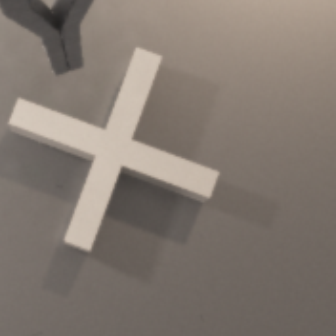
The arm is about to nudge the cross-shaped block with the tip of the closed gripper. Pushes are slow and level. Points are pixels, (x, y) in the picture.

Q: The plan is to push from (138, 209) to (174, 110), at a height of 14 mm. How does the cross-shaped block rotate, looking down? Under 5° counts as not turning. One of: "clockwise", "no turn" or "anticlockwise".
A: anticlockwise
